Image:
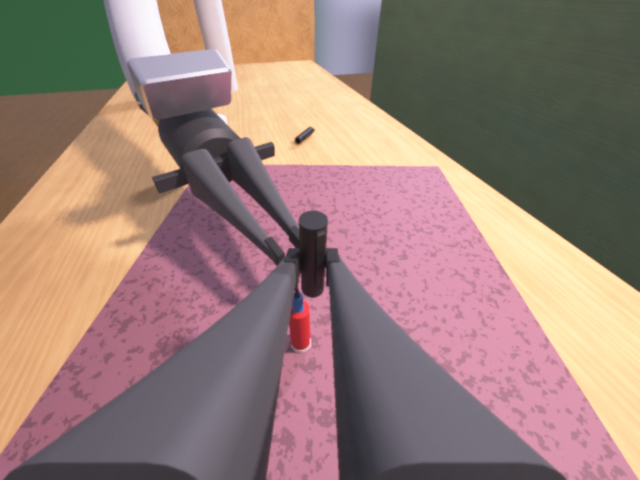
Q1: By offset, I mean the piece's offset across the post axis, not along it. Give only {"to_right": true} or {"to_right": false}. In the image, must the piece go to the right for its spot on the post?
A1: {"to_right": false}
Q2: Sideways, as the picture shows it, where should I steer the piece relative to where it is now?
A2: Further left
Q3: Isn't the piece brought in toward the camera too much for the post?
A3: Yes
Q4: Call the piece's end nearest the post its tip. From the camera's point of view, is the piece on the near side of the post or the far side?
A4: The near side.
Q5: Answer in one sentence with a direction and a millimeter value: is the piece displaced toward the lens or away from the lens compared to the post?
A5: It is displaced 2 mm toward the lens.
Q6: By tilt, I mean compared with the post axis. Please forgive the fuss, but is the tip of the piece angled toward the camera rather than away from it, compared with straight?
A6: No
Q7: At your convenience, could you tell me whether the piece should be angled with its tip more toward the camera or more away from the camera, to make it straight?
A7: Toward
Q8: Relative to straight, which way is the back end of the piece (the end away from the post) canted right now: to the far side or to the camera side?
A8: Camera side
